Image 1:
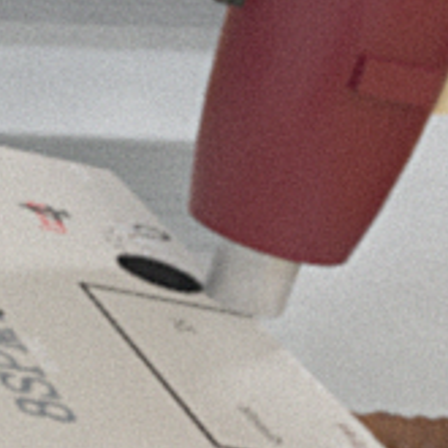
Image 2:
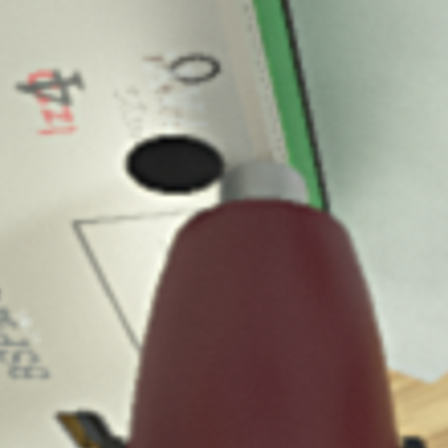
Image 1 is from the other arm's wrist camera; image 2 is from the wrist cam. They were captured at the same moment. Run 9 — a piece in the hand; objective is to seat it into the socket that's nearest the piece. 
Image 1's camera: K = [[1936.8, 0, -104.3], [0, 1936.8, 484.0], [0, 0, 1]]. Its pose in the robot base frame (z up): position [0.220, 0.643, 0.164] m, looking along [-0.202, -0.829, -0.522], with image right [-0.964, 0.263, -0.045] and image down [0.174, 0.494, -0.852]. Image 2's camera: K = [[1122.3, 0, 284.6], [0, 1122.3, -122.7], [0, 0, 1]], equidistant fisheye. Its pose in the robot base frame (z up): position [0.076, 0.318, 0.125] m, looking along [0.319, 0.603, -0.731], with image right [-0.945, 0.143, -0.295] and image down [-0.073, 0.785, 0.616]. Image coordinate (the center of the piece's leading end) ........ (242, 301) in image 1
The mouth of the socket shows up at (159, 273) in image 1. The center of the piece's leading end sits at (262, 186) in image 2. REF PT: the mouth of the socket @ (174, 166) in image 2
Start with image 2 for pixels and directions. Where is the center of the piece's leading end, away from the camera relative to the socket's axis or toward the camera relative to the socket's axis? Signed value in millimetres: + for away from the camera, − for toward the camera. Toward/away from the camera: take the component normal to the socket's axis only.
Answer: 4

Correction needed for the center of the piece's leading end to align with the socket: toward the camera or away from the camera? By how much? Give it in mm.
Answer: toward, 4 mm
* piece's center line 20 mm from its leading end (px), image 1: (294, 159)
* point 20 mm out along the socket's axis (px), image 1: (213, 132)
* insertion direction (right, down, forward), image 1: [-0.29, 0.86, 0.42]
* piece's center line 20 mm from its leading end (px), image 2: (262, 322)
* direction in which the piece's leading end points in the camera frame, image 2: [-0.02, -0.60, 0.80]
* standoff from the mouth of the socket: 0 mm
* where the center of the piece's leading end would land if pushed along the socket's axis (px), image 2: (262, 184)
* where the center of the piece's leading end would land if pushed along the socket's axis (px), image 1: (241, 304)
